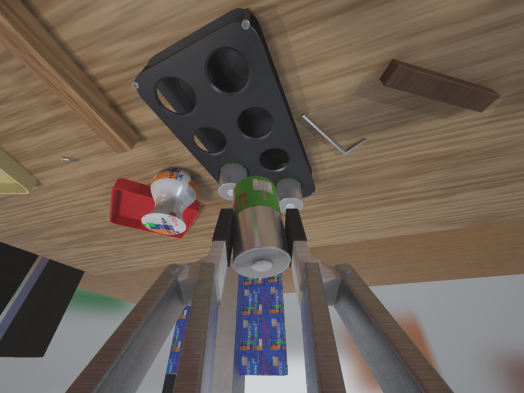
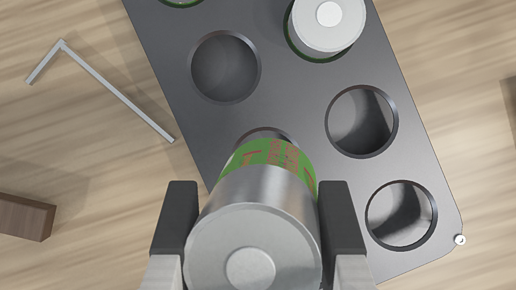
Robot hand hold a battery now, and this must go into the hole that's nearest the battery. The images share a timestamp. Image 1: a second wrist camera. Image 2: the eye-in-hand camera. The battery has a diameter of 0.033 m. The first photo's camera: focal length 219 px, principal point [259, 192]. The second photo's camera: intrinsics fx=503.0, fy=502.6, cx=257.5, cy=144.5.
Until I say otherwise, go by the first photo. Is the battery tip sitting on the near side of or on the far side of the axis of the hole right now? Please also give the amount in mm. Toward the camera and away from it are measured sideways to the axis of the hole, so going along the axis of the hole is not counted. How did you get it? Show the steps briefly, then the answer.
Tip at [254, 192], hole at [255, 124]
Gap along the axis ≈ 83.1 mm
Pushed straight in, it lands at [255, 127]
Its miss has a component of 2.8 px to the far side
Scale that way ≈ 0.86 px/mm
Offset = 2.8 / 0.86 = 3.3 mm
=> far side, 3.3 mm
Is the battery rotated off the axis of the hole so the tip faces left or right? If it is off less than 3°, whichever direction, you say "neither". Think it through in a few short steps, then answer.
Tip at [254, 192]
50 mm back along its center line: [260, 247]
If it were straight, that would be at [253, 255]
The difference has a component of 6.9 px right
At about 1.63 px/mm, that's 6.9 / 1.63 = 4.2 mm
Its rear end leans asin(4.2 / 50) = 5° that way, so its tip points left
=> left
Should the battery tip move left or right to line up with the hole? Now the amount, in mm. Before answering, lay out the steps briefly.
Tip at [254, 192], hole at [255, 124]
Gap along the axis ≈ 83.1 mm
Pushed straight in, it lands at [255, 127]
Its miss has a component of 0.5 px right
Scale that way ≈ 1.0 px/mm
Offset = 0.5 / 1.0 = 0.5 mm
=> left, 0.5 mm
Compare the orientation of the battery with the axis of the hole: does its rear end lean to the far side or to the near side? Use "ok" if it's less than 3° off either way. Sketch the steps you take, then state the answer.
Tip at [254, 192]
50 mm back along its center line: [260, 247]
If it were straight, that would be at [253, 255]
The difference has a component of 5.9 px to the near side
At about 0.66 px/mm, that's 5.9 / 0.66 = 8.9 mm
Its rear end leans asin(8.9 / 50) = 10° that way, so its tip points to the far side
=> near side
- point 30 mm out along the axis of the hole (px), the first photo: [254, 144]
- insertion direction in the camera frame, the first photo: [0.00, -0.79, 0.62]
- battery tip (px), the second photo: [269, 183]
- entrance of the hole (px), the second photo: [266, 163]
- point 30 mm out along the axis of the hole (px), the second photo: [267, 171]
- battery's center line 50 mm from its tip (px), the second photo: [255, 247]
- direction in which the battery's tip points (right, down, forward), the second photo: [0.09, -0.26, 0.96]
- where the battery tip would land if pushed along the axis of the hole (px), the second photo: [265, 157]
